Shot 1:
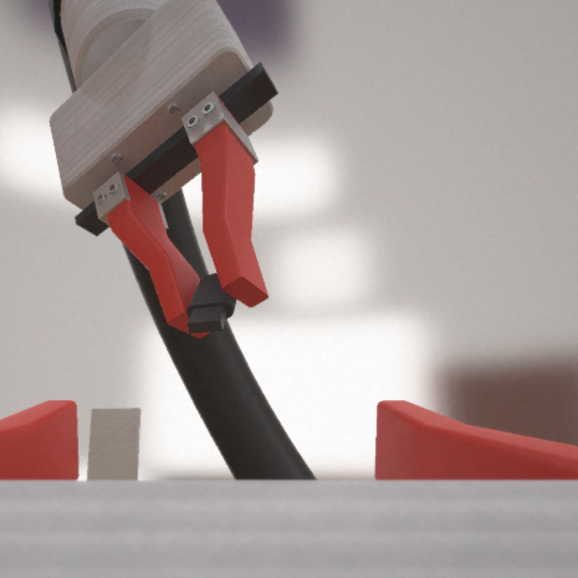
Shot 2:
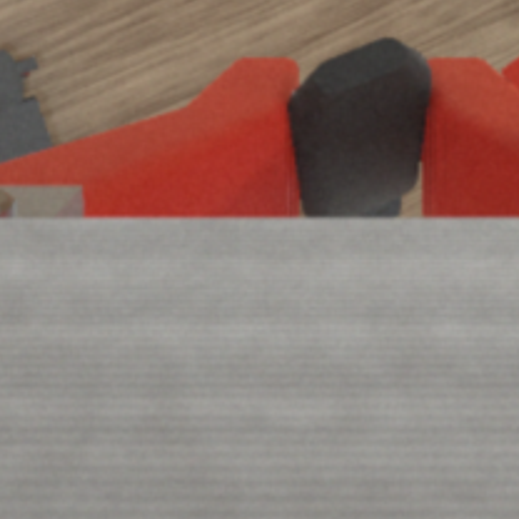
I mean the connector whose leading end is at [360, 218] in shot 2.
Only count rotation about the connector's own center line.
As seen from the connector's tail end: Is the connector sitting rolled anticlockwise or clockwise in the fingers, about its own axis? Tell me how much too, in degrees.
Anticlockwise, 25°
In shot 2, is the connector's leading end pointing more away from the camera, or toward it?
Away
